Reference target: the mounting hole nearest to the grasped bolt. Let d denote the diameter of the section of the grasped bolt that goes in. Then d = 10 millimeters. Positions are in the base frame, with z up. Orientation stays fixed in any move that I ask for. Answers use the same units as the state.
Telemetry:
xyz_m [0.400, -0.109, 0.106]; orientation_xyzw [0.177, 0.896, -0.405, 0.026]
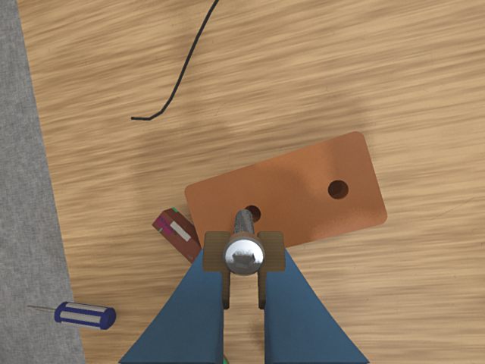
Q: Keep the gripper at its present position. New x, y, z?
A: [0.400, -0.109, 0.106]
